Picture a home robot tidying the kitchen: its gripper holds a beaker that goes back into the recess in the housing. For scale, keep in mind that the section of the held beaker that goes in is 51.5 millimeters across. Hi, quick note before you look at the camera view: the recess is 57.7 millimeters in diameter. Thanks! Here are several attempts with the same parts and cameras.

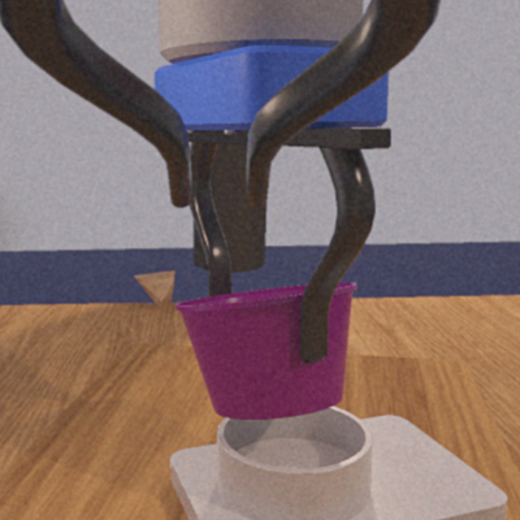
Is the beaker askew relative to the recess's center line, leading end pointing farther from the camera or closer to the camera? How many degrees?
12° closer
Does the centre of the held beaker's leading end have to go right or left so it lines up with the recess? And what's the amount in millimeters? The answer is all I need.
6.4 mm right
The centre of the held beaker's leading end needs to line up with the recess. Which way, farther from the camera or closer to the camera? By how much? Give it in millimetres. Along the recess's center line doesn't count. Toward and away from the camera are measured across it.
3.4 mm farther
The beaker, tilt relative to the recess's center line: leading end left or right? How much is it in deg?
7° right

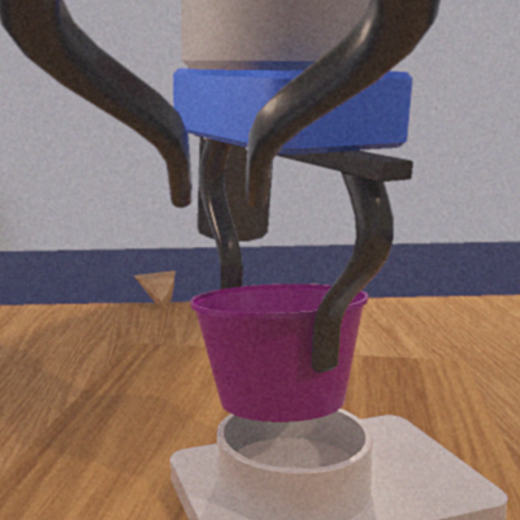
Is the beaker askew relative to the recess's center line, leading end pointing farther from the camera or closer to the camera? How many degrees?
6° closer
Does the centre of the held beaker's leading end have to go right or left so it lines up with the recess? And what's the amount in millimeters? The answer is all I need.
4.9 mm right
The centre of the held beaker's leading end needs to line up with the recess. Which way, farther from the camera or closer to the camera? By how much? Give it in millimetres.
8.0 mm closer
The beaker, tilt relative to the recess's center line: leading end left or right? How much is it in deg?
2° right

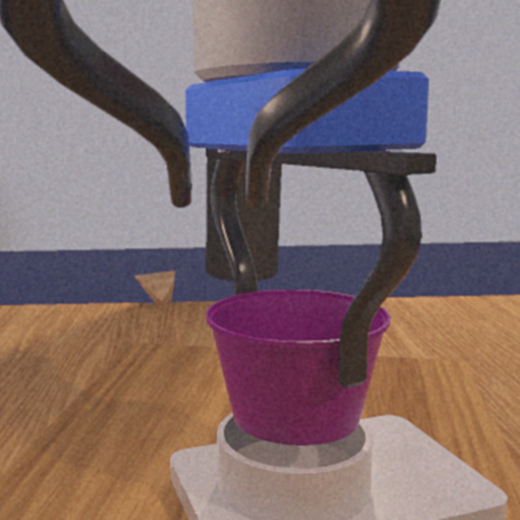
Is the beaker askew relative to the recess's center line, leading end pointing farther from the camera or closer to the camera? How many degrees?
0°
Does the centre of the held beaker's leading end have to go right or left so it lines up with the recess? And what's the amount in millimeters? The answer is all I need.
0.7 mm left
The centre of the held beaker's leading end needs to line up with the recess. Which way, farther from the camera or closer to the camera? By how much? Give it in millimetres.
3.0 mm closer
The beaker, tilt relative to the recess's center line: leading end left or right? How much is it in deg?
0°
